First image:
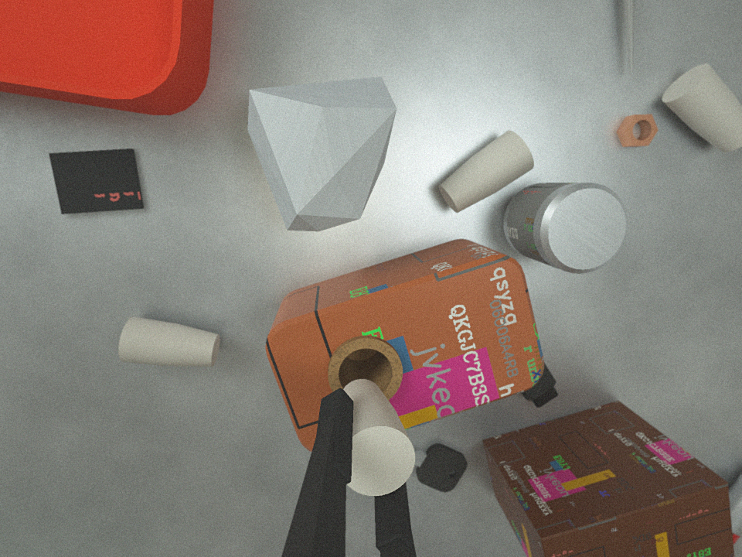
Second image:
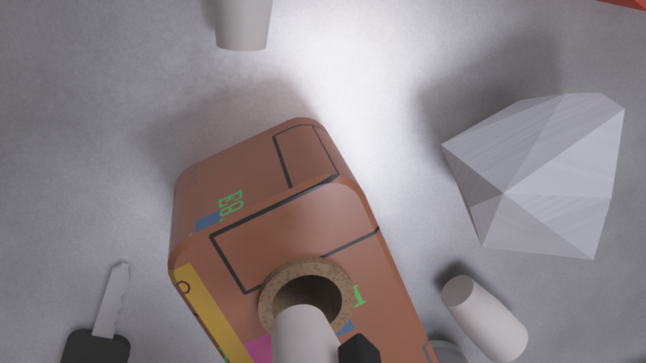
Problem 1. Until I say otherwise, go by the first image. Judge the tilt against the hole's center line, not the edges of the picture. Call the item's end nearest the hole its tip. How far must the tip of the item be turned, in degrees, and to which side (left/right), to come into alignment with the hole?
3 degrees, right
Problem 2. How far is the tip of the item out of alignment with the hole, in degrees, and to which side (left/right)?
3 degrees, left
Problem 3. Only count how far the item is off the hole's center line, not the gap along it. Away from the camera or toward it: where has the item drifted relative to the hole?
Away from it
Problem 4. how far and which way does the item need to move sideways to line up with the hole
2.9 mm right
